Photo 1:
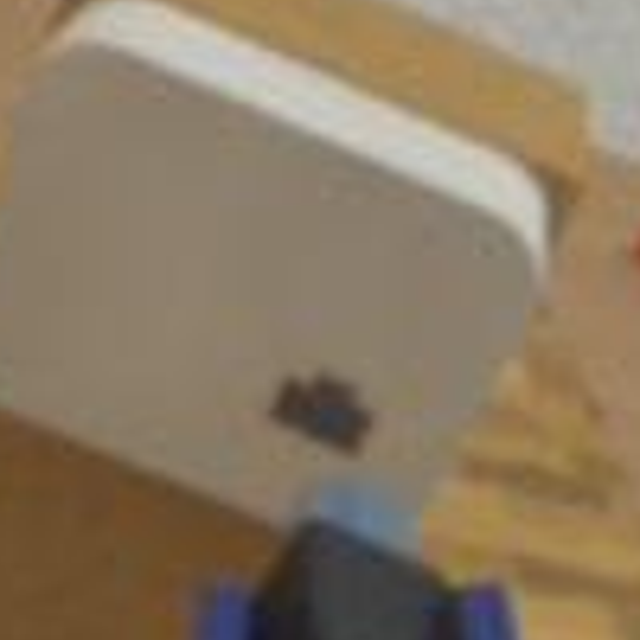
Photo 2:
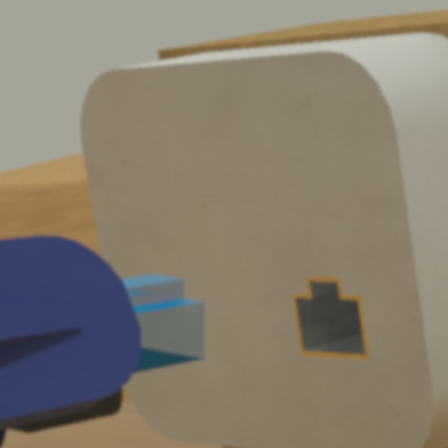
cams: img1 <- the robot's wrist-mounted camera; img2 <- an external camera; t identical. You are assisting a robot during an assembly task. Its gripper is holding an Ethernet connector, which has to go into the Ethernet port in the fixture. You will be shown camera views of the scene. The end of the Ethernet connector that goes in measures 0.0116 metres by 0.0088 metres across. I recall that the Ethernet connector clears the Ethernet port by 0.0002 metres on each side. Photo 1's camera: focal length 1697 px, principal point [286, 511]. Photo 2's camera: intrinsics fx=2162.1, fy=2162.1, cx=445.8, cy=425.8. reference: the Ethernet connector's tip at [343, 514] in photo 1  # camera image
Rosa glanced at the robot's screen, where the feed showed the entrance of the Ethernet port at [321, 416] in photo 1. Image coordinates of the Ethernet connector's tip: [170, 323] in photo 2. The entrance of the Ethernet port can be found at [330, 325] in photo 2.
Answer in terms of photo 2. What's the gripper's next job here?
Swing the Ethernet connector's tail end 4 degrees toward the bottom of the picture and 8 degrees further from the camera, pivoting on its tip. Turn it 7 degrees anticlockwise, as seen from its tail end. Shift the Ethernet connector 5.5 mm toward the bottom of the picture and 5.2 mm further from the camera. Then guide it straight in.

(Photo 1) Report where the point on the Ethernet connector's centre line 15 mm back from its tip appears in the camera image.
[347, 594]

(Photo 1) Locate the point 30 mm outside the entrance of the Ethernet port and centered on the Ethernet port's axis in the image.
[284, 559]

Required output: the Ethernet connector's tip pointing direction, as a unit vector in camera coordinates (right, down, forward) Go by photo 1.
[0.00, -0.54, 0.84]

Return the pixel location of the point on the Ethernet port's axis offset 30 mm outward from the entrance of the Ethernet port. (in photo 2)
[138, 382]

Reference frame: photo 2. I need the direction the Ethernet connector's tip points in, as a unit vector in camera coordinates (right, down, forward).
[0.62, -0.17, 0.76]

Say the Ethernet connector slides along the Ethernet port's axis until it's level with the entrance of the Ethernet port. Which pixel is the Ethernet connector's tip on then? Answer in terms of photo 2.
[343, 275]

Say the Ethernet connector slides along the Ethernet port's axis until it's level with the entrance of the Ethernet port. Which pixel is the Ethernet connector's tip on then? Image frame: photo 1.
[371, 388]

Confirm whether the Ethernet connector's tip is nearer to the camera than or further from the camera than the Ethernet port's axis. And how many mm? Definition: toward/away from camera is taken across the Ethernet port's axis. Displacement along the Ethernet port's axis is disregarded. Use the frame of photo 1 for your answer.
5.5 mm nearer

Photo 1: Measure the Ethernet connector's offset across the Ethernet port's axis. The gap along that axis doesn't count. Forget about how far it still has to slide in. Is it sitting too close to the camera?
Yes
